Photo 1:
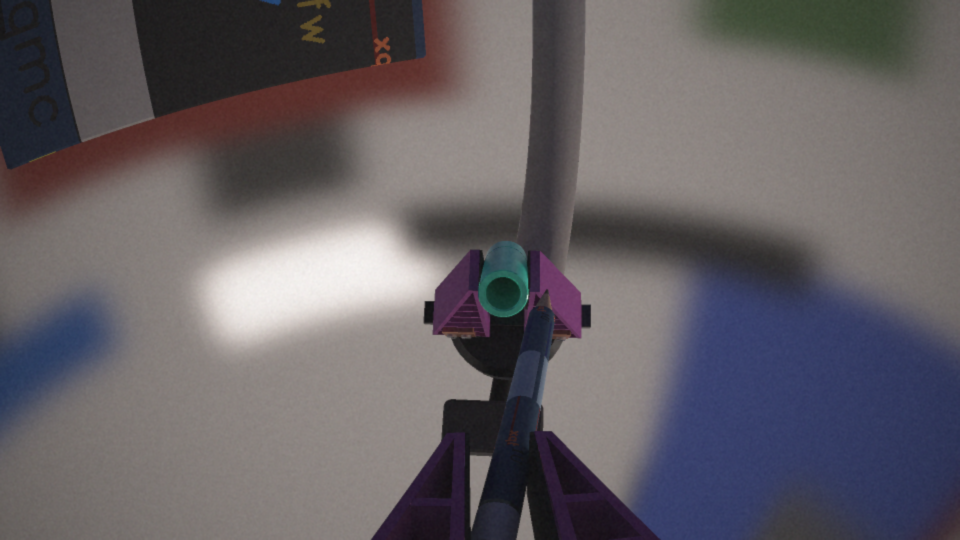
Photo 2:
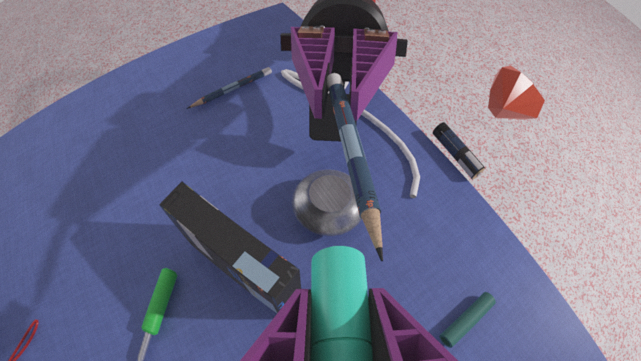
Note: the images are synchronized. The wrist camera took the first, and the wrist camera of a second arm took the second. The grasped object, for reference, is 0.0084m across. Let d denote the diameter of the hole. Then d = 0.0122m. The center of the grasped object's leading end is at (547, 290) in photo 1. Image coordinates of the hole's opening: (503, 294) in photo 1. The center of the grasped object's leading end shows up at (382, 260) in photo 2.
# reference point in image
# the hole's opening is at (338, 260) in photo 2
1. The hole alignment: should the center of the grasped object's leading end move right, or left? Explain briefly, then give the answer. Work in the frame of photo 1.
Leading end at (547, 290), hole at (503, 294)
Gap along the axis ≈ 0.5 mm
Pushed straight in, it lands at (547, 289)
Its miss has a component of 44.2 px right
Scale that way ≈ 2.87 px/mm
Offset = 44.2 / 2.87 = 15.4 mm
Final answer: Left
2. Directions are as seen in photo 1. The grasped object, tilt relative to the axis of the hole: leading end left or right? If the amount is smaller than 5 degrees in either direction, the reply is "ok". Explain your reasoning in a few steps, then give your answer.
Leading end at (547, 290)
50 mm back along its center line: (530, 372)
If it were straight, that would be at (556, 356)
The difference has a component of 25.5 px left
At about 3.84 px/mm, that's 25.5 / 3.84 = 6.6 mm
Its tail end leans asin(6.6 / 50) = 8° that way, so its leading end points right
Final answer: Right
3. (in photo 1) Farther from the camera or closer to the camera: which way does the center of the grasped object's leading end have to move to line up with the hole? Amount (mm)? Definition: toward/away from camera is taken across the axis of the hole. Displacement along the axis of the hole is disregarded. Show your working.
Photo 1: leading end at (547, 290), hole at (503, 294)
Photo 2: leading end at (382, 260), hole at (338, 260)
Let g be the gap along the axis, d the offset away from photo 1's camera, and s the offset to the right in photo 1
s ≈ 15.4 mm
In photo 1 it looks -2.7 mm out along the axis: 0.35 g + 0.93 d - 0.12 s = -2.7
In photo 2 it looks -1.1 mm out along the axis: 0.85 g + 0.53 d - 0.06 s = -1.1
Solving: g = 0.5 mm, d = -1.1 mm
Final answer: Farther, 1.1 mm
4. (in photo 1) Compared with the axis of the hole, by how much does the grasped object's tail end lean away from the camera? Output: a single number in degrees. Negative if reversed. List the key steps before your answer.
Leading end at (547, 290)
50 mm back along its center line: (530, 372)
If it were straight, that would be at (556, 356)
The difference has a component of 17.6 px farther from the camera
At about 3.38 px/mm, that's 17.6 / 3.38 = 5.2 mm
Its tail end leans asin(5.2 / 50) = 6° that way, so its leading end points closer to the camera
Final answer: 6
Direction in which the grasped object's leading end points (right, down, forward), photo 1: [0.20, -0.39, 0.90]
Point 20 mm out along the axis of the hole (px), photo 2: (336, 214)
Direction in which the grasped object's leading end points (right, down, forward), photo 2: [0.13, 0.76, -0.64]
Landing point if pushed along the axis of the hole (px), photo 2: (382, 262)
